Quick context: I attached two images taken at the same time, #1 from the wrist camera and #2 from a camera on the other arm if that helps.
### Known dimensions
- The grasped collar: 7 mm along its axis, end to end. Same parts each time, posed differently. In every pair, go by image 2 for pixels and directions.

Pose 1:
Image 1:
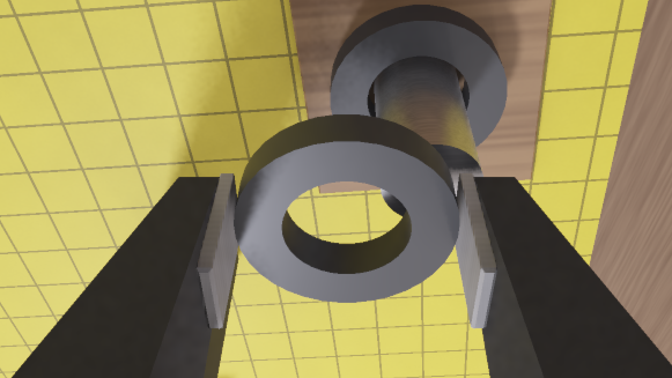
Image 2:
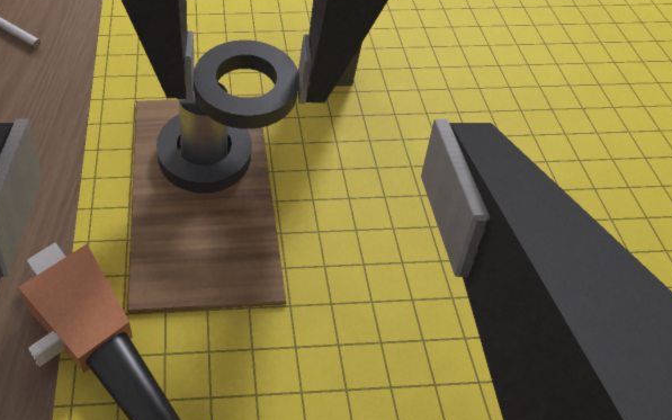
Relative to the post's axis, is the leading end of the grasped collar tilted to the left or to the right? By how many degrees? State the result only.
0°
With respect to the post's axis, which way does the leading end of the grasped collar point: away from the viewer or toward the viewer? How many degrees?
0°
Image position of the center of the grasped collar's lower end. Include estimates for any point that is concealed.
[245, 90]
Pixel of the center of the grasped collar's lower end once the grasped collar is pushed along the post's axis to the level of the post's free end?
[245, 95]
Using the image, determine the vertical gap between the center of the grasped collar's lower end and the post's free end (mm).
3.0 mm

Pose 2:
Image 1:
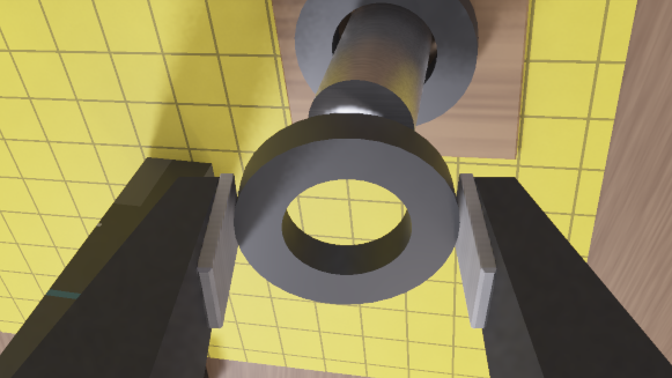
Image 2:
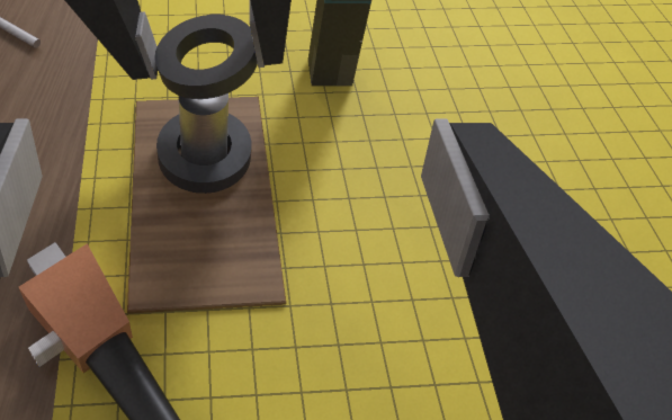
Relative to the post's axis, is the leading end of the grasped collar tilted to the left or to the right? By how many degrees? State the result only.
Right, 11°
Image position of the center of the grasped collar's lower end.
[208, 62]
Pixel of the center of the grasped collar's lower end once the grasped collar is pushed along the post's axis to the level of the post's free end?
[208, 72]
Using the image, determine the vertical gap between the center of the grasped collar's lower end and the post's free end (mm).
4.9 mm

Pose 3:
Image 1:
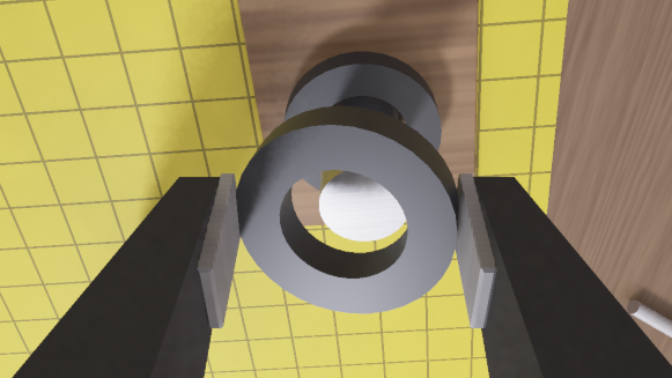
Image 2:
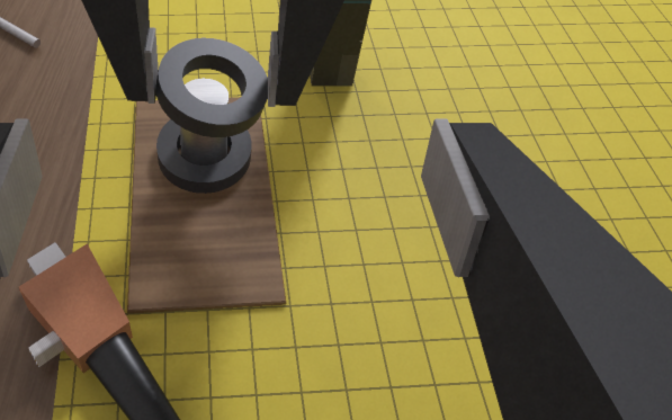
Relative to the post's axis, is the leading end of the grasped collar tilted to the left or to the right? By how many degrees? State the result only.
Left, 11°
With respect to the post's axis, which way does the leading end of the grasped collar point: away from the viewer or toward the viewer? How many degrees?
Away, 4°
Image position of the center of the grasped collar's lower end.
[210, 93]
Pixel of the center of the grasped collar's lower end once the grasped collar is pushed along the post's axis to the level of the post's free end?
[210, 116]
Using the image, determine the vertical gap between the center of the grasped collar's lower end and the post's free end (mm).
11.9 mm

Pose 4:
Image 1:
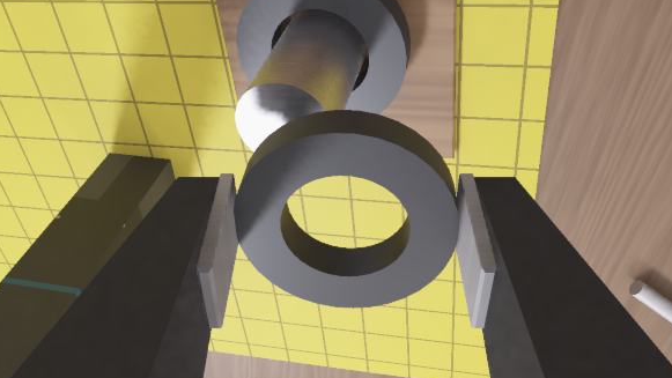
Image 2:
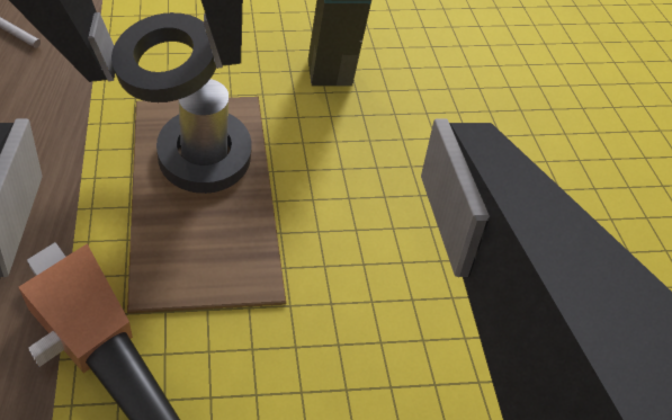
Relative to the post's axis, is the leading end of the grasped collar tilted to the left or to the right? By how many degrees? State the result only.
Right, 8°
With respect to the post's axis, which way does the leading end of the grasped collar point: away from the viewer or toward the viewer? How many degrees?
Away, 3°
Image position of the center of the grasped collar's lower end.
[167, 63]
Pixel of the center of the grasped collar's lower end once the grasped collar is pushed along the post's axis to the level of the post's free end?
[168, 78]
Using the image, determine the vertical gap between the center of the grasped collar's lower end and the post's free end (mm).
7.8 mm

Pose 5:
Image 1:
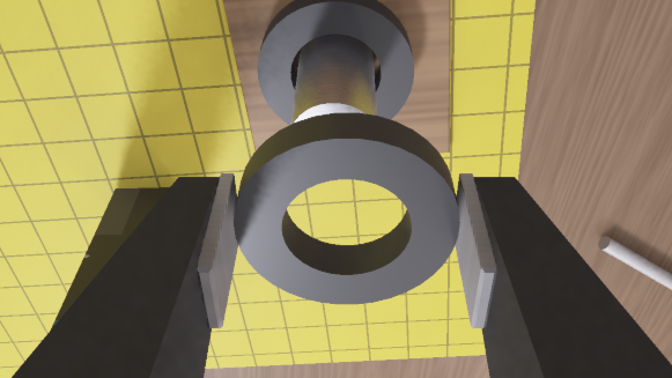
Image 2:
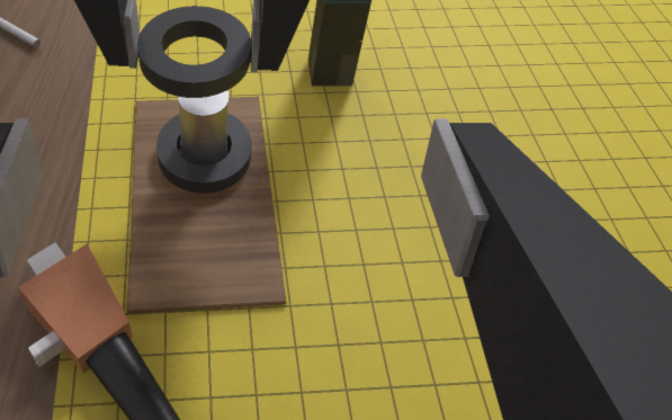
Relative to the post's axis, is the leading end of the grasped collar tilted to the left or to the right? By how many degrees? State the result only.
0°
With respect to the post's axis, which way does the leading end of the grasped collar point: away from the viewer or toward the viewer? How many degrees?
0°
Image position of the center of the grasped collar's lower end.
[195, 58]
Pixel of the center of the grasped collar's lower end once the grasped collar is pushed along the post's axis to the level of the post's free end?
[196, 100]
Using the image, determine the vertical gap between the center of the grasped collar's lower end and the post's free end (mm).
20.7 mm
